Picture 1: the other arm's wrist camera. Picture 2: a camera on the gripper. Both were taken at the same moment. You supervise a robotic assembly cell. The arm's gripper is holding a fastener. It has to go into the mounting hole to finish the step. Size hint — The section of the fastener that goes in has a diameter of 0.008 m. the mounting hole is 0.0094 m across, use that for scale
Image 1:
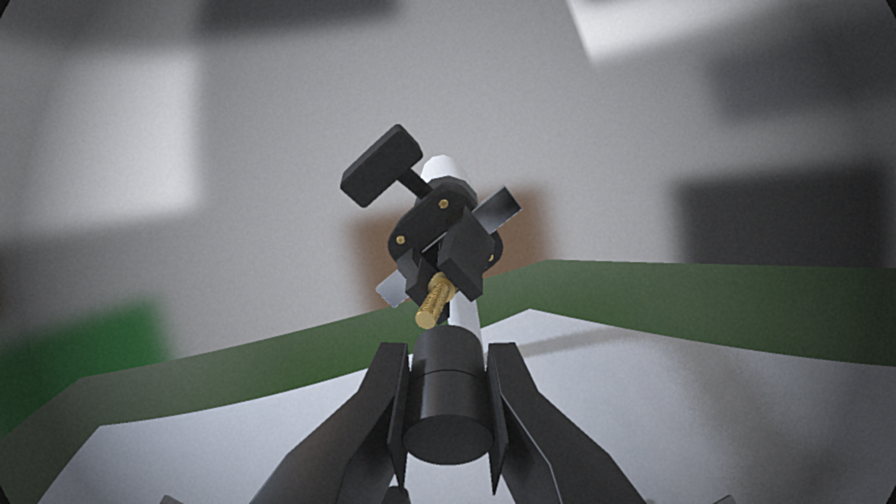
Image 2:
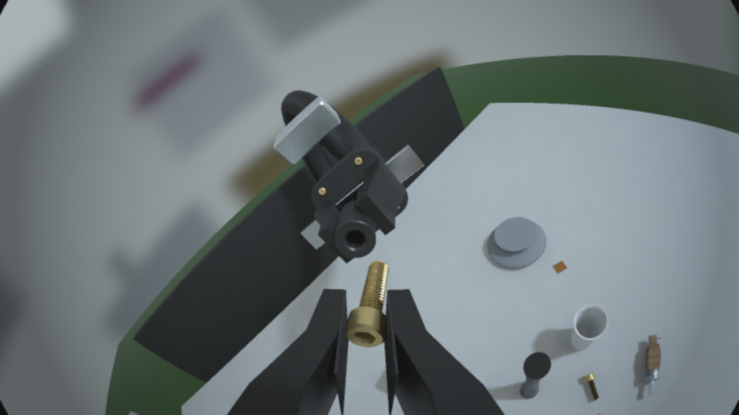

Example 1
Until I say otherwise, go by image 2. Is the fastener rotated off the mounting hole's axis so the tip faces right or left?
Right

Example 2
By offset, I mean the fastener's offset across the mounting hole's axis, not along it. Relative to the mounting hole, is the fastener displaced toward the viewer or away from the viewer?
Toward the viewer

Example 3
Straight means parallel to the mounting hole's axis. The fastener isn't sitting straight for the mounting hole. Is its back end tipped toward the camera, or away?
Away

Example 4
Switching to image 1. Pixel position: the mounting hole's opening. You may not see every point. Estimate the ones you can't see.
(447, 351)

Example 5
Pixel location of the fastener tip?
(424, 320)

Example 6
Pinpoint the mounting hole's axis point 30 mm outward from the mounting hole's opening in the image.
(447, 301)

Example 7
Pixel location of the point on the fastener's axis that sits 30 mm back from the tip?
(443, 285)

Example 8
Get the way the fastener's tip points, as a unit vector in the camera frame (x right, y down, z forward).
[-0.22, 0.34, -0.91]

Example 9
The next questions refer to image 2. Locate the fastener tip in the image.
(379, 267)

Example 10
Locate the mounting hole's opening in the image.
(355, 240)

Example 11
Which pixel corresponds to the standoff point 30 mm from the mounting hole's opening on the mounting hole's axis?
(351, 275)

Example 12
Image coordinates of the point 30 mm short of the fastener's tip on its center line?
(365, 330)

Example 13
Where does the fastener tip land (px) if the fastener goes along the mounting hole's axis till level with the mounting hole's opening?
(376, 238)

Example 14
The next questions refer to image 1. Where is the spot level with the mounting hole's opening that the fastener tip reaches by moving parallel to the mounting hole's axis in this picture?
(419, 366)
